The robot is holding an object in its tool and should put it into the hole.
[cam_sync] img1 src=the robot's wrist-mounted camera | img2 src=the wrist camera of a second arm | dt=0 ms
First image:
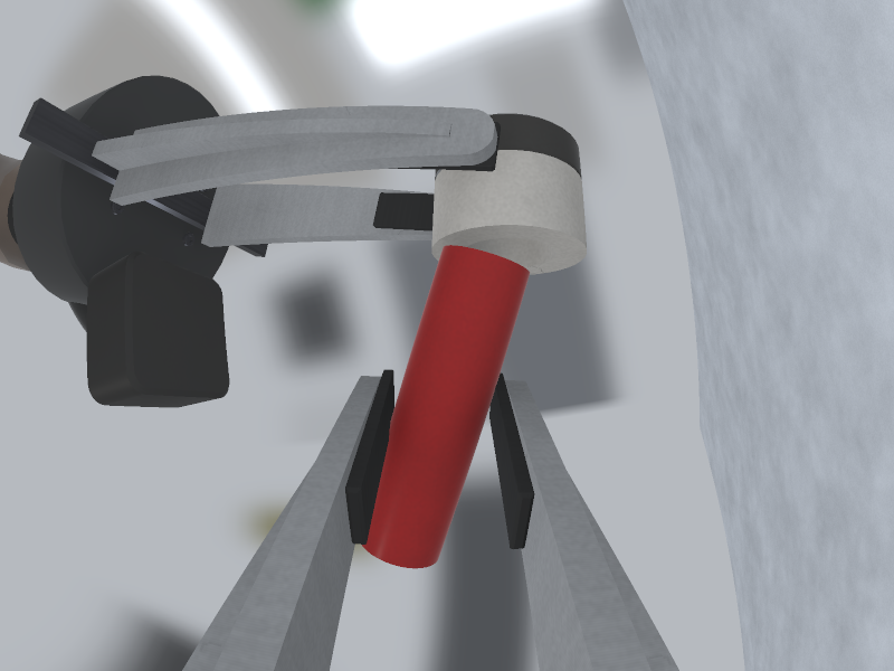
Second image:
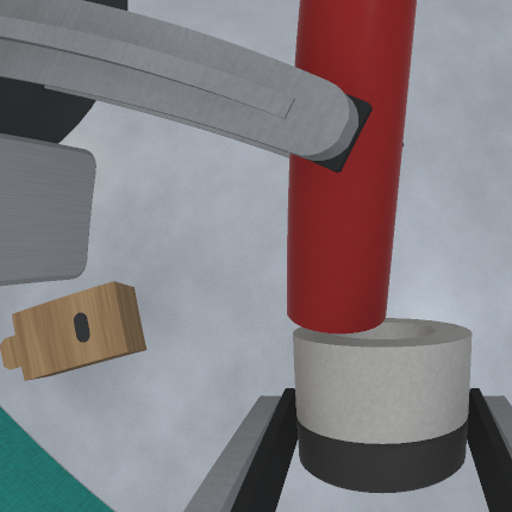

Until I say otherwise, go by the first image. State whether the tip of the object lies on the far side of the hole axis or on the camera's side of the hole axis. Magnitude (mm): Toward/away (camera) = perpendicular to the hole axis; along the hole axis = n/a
camera's side, 8 mm

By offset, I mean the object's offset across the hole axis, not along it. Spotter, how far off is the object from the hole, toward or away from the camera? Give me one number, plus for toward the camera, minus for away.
+8 mm

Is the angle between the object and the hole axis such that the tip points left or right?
right

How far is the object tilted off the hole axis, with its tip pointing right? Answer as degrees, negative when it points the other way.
+16

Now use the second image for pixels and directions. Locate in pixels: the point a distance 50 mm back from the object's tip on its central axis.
[356, 18]

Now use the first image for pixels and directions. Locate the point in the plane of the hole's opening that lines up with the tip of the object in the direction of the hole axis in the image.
[486, 241]

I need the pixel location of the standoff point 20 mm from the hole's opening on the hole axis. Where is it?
[509, 347]

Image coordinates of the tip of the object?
[486, 260]

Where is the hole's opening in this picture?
[509, 254]

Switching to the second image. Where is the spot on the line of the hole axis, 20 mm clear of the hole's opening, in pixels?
[382, 222]

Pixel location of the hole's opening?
[382, 329]

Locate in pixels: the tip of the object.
[336, 311]

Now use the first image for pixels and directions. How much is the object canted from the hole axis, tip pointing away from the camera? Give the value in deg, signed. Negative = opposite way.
-7

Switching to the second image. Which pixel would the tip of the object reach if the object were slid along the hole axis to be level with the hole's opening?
[336, 333]

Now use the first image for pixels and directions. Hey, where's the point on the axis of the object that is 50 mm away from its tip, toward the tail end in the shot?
[413, 498]

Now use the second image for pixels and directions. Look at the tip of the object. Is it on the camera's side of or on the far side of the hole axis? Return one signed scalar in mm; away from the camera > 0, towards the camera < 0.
-3

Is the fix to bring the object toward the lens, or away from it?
Away from the lens, 3 mm.
